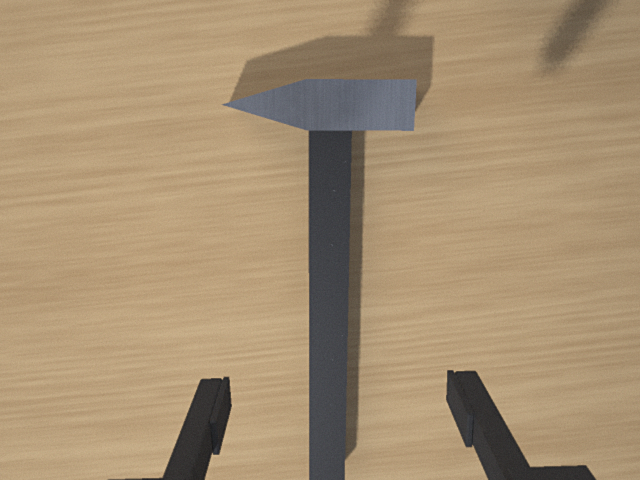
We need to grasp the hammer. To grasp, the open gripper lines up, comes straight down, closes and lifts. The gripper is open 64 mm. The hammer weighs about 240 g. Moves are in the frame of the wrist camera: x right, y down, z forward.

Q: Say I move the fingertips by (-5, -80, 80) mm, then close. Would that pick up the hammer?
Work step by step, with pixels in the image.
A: Open fingertips: (249, 160) and (394, 156)
Their height above the table: 10 mm
Way in: clear.
The fingers overlap it by 6 mm from their tips.
Width at the pads: 18 mm
Once gripped, the pads press on it head-on.
Weight: about 240 g
Center of mass: (335, 135), 10 mm horizontally from the middle of where it's gripped
The pads can hold that.
Answer: Yes.
